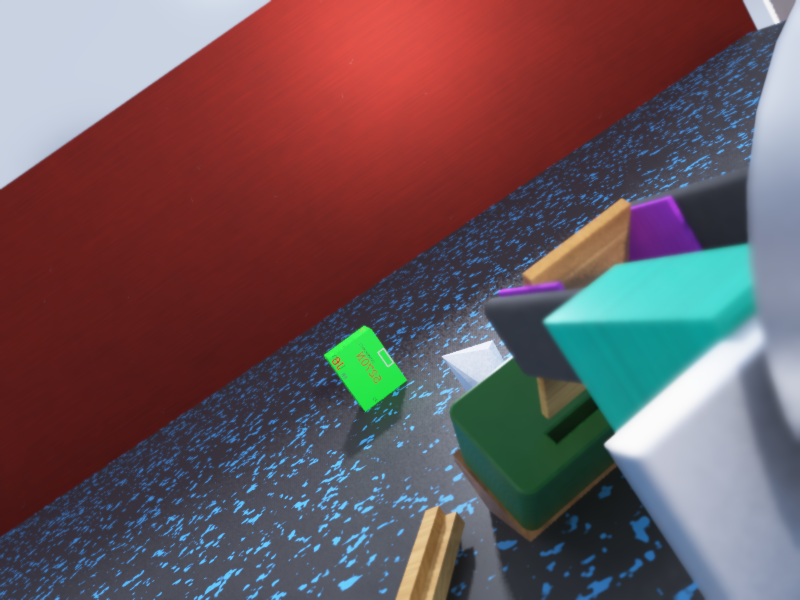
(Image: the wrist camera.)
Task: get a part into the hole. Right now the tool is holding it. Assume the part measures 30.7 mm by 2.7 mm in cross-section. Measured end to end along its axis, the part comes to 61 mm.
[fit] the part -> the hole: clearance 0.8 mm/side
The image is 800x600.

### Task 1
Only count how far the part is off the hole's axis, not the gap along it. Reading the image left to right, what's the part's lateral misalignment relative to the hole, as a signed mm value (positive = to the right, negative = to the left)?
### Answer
-2.5 mm
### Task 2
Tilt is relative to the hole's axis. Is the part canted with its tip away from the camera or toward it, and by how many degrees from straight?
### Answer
Tip toward the camera, 5°
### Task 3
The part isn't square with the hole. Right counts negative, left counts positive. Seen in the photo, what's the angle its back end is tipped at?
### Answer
4°
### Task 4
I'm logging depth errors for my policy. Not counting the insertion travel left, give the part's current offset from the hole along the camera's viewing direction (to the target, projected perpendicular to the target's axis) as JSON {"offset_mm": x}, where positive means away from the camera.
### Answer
{"offset_mm": 2.1}
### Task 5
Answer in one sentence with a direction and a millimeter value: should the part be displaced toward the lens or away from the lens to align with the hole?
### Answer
It should be displaced 2.1 mm toward the lens.
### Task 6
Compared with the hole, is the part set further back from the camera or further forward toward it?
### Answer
Further back
